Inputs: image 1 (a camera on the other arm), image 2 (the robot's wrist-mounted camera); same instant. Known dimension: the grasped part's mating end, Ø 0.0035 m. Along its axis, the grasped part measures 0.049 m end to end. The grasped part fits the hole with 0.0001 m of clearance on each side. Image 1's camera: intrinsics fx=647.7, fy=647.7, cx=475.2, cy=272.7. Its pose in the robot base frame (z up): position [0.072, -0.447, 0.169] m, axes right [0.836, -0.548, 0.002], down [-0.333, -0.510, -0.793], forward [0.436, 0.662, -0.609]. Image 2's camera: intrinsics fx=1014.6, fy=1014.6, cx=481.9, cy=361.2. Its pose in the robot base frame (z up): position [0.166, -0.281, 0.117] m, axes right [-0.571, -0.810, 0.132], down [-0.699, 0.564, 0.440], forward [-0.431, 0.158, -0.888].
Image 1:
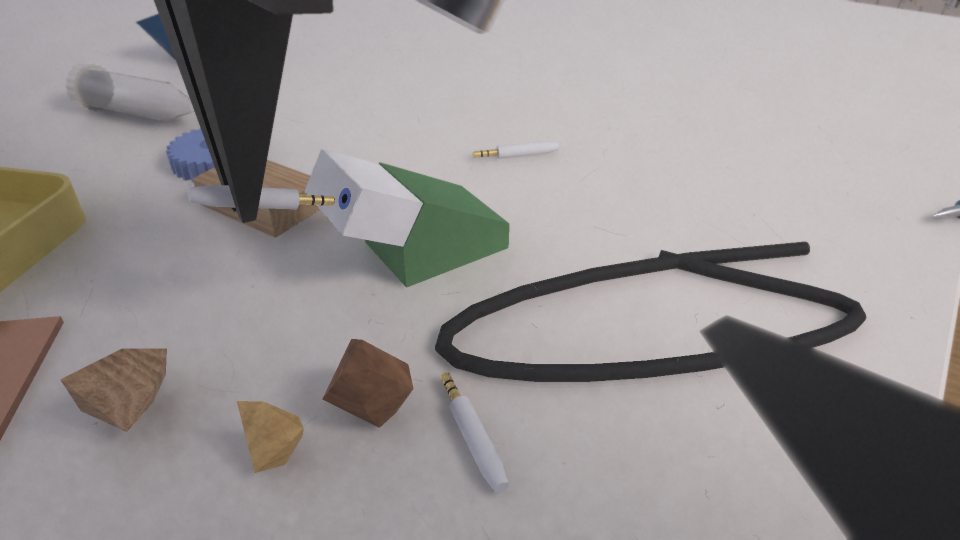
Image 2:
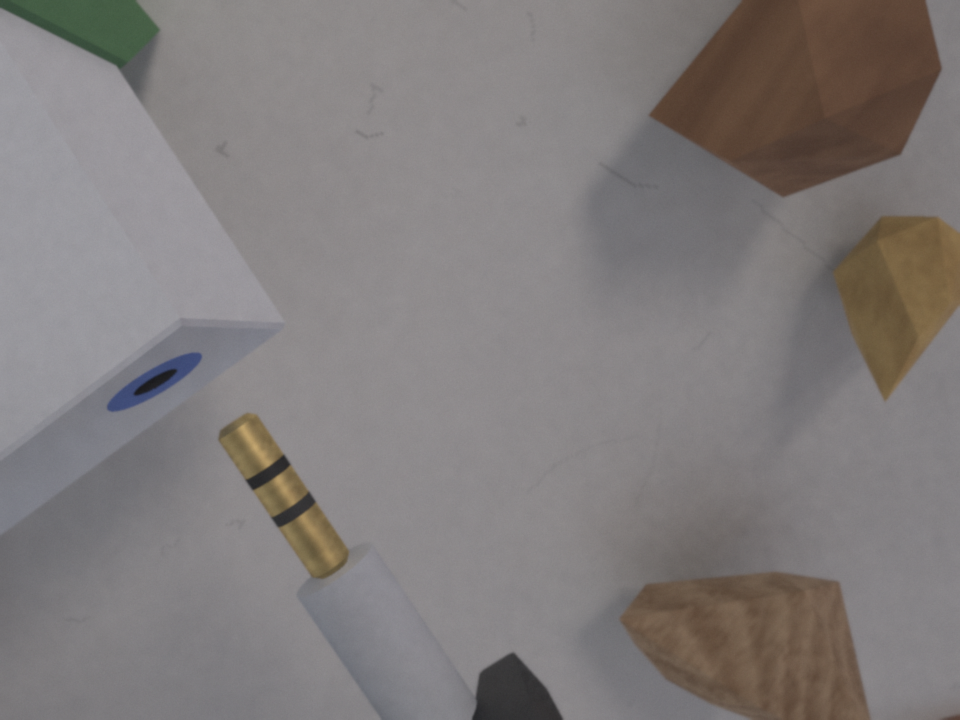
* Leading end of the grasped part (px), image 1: (333, 200)
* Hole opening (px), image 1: (344, 198)
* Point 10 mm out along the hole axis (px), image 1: (320, 193)
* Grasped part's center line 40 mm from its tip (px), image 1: (217, 196)
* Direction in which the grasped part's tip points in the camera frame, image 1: [0.82, -0.02, 0.57]
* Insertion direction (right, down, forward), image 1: [0.72, 0.12, 0.69]
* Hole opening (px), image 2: (155, 381)
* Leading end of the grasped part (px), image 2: (233, 421)
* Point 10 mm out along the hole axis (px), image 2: (224, 490)
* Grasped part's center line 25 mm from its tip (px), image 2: (410, 681)
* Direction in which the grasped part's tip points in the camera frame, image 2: [-0.53, -0.84, -0.12]
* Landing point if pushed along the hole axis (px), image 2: (192, 357)
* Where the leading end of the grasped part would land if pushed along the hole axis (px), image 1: (347, 204)

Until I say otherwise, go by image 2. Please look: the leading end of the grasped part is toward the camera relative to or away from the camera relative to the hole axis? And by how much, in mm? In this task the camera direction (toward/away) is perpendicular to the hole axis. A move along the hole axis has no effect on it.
Toward, 0.8 mm

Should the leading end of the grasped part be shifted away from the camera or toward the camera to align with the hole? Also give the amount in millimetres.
Away, 0.8 mm

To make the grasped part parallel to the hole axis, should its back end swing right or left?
Left

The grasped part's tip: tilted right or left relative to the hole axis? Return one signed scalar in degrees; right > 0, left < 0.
-1.5

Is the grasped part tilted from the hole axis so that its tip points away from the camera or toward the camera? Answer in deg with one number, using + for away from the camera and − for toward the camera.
-11.9

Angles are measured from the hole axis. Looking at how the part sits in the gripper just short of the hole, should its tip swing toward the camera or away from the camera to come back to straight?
Its tip should swing 11.9° away from the camera.
